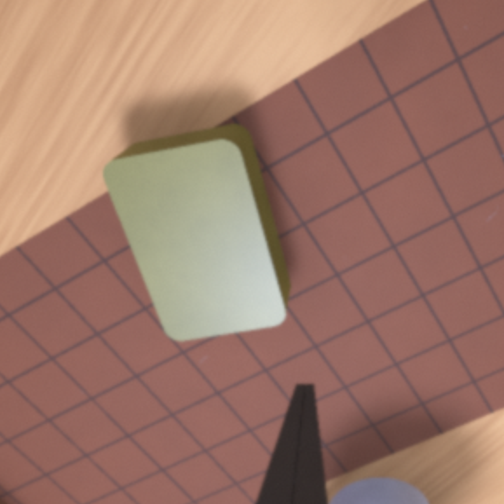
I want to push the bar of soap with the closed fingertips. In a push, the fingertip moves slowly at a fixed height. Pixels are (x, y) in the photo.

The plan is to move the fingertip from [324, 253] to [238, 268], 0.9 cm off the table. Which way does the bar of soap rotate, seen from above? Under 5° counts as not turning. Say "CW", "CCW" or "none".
CW
